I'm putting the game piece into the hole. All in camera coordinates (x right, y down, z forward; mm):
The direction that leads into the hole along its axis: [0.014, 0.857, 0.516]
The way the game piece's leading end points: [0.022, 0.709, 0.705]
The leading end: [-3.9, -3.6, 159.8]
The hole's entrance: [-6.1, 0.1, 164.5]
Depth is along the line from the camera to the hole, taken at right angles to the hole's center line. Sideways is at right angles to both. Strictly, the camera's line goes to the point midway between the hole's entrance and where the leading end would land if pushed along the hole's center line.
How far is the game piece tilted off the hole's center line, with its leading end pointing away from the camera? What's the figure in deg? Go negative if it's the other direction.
14
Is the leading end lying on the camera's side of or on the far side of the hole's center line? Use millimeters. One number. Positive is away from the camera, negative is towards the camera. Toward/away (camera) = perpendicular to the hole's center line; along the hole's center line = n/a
-2
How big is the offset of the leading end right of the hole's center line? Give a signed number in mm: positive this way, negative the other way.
2
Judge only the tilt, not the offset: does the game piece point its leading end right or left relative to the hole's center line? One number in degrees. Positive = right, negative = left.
1
